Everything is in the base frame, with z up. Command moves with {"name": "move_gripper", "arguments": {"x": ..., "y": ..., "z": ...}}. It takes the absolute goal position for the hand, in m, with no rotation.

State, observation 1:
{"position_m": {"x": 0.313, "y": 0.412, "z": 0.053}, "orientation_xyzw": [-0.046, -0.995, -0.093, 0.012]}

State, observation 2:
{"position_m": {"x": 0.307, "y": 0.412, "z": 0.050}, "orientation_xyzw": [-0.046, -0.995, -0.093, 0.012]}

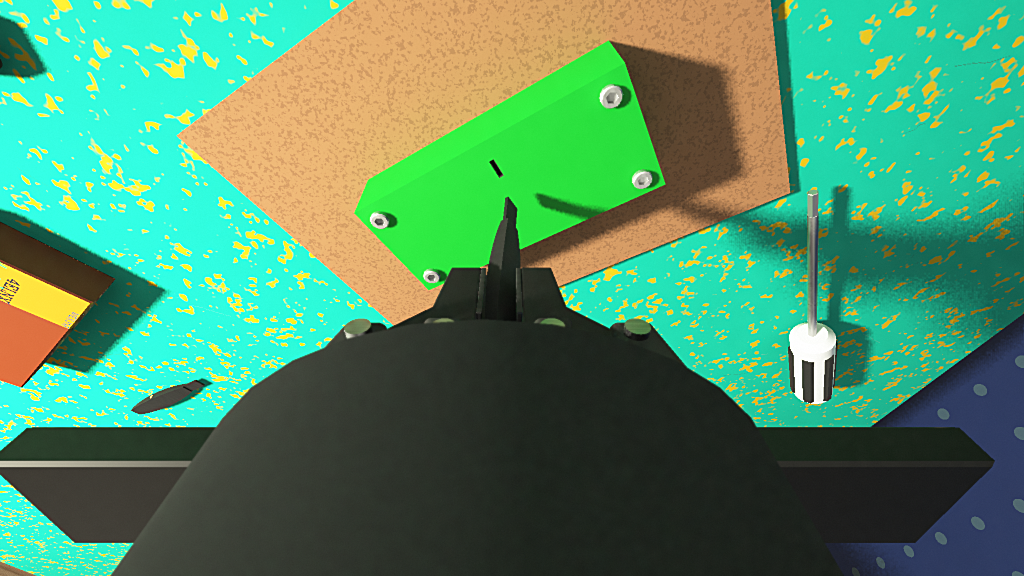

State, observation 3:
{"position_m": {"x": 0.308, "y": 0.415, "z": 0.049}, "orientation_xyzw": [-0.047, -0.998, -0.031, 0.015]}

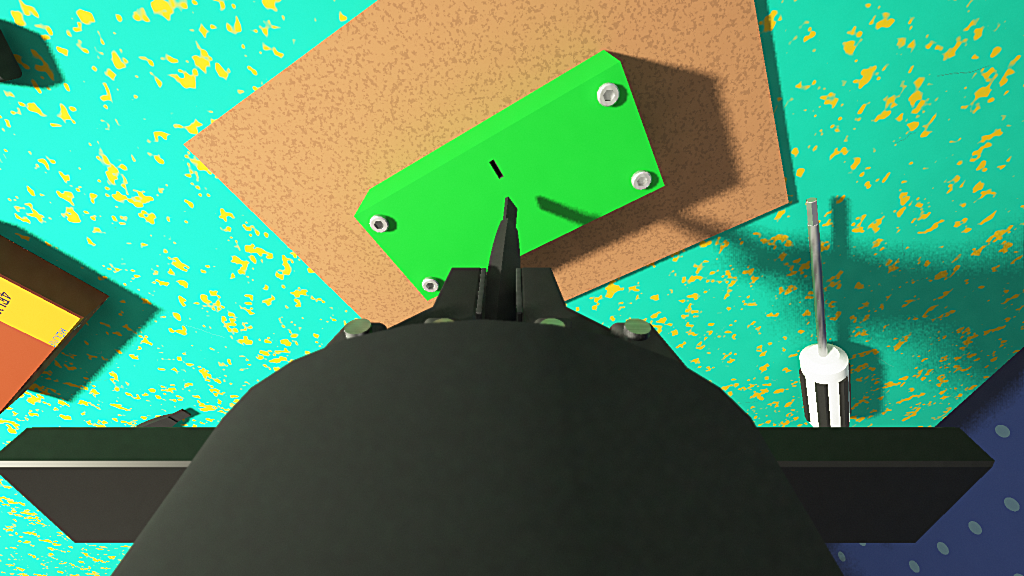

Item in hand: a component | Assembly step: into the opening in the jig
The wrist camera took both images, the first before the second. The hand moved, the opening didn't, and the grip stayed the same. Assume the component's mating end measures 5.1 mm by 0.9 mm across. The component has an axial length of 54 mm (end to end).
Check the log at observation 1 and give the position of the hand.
{"x": 0.313, "y": 0.412, "z": 0.053}

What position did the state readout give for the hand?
{"x": 0.308, "y": 0.415, "z": 0.049}

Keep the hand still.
{"name": "move_gripper", "arguments": {"x": 0.308, "y": 0.415, "z": 0.049}}
